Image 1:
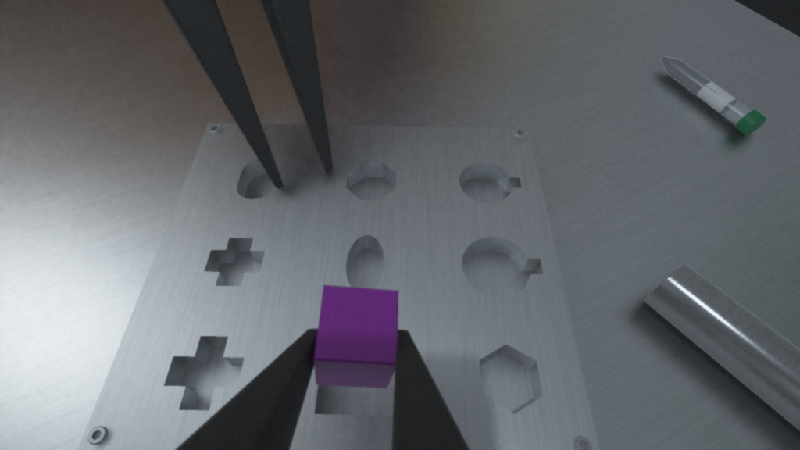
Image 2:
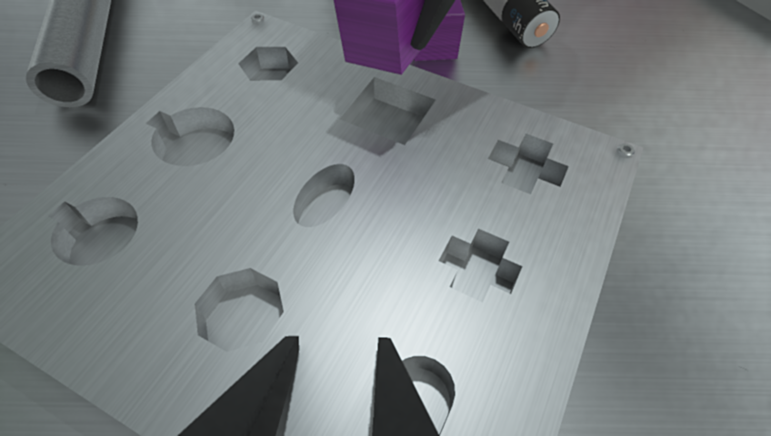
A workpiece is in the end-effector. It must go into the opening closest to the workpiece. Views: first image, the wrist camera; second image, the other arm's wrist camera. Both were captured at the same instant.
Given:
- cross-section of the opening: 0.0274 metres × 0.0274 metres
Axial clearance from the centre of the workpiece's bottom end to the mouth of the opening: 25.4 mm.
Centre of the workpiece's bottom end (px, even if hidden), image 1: (354, 351)
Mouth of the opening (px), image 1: (357, 374)
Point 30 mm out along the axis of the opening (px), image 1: (349, 346)
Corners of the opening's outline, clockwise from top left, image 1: (323, 337), (395, 338), (393, 415), (314, 414)
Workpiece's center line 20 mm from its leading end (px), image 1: (358, 328)
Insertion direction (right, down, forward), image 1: [0.00, 0.57, 0.82]
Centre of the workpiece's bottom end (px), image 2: (387, 51)
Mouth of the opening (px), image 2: (388, 109)
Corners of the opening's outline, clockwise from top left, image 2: (374, 76), (436, 99), (404, 145), (339, 119)
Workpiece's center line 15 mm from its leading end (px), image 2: (383, 9)
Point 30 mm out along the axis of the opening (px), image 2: (391, 41)
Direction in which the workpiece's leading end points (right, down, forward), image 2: [0.10, 0.61, 0.79]
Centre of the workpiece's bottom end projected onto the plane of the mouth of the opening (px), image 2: (386, 108)
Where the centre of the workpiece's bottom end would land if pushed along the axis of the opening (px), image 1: (360, 374)

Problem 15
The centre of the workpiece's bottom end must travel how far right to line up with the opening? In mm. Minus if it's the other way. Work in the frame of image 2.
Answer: 1

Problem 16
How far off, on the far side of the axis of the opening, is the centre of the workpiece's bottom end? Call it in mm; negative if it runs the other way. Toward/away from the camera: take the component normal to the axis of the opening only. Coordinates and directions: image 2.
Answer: 1

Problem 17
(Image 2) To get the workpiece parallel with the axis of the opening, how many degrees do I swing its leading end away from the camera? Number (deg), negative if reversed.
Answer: 3

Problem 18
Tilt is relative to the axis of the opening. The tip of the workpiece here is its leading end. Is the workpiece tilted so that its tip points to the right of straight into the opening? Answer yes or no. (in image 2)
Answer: yes

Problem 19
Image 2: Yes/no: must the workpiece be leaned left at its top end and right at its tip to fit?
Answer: no
